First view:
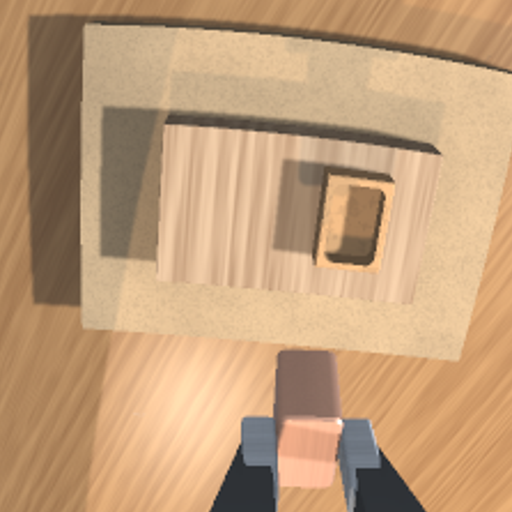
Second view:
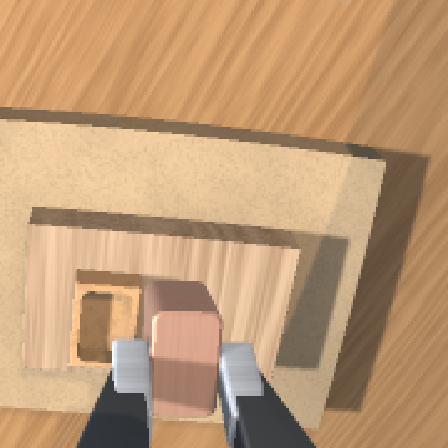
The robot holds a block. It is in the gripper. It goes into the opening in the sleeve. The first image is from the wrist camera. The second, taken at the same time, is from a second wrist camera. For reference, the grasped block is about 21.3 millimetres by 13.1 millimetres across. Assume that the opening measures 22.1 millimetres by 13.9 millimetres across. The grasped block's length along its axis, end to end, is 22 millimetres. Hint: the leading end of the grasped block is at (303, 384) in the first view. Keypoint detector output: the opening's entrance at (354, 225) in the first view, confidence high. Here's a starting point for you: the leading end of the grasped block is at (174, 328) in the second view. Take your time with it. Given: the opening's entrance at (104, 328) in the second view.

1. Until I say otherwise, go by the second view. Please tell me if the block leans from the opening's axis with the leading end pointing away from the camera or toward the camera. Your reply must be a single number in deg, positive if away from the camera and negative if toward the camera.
10

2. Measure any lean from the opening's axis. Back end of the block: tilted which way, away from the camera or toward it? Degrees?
Toward the camera, 10°

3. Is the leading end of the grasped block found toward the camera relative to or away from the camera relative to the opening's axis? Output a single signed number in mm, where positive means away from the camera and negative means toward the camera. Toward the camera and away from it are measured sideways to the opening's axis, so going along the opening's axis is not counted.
-22.5

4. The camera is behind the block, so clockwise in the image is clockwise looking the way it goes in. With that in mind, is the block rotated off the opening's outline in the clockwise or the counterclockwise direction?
It's rotated off in the counterclockwise direction.
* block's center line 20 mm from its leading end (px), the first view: (306, 449)
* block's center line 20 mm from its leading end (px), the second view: (184, 363)
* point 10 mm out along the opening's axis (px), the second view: (104, 347)
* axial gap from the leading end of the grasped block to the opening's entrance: 41.7 mm
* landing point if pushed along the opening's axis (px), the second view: (162, 250)
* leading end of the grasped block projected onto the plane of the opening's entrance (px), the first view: (293, 304)
